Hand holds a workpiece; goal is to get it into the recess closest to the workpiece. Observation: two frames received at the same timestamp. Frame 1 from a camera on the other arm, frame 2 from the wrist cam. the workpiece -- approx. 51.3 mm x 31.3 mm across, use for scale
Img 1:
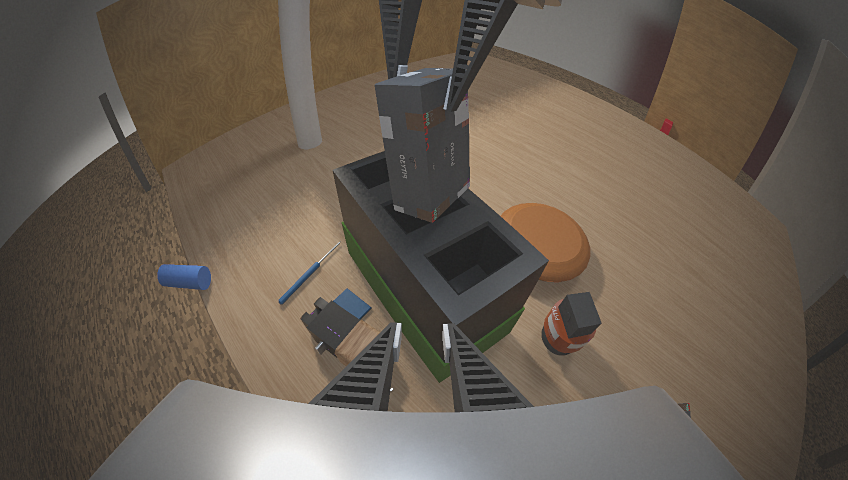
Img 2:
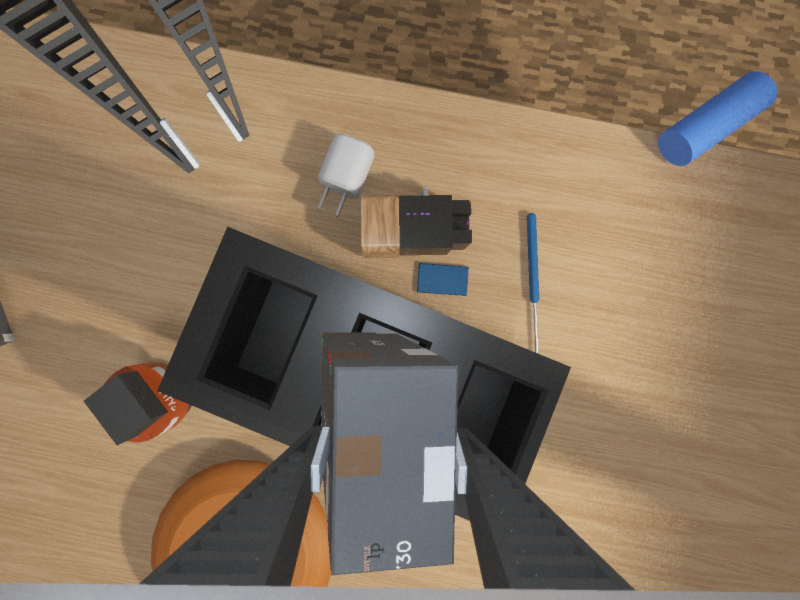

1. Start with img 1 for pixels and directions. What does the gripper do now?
Swing the workpiece's back end 7° right and 9° closer to the camera, pivoting on its tip. Turn it 22° clockwise, as seen from its back end. Shift the workpiece 6 mm left and 2 mm farther from the camera. Then slide it straight in.
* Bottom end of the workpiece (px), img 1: [433, 198]
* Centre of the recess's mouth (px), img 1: [425, 204]
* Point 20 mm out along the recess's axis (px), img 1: [426, 182]
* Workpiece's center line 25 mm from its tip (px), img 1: [431, 167]
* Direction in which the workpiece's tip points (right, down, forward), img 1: [0.08, 0.76, 0.64]
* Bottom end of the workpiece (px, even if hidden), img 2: [358, 391]
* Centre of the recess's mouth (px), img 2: [372, 385]
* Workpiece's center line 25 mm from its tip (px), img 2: [365, 405]
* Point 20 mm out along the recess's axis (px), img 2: [370, 392]
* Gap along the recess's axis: 7 mm
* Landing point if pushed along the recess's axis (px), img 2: [359, 388]
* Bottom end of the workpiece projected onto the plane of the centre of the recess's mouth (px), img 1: [433, 205]
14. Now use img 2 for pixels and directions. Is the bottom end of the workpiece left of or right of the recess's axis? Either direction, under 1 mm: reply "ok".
Left
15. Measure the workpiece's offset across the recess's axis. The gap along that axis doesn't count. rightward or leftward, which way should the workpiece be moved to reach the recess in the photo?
rightward
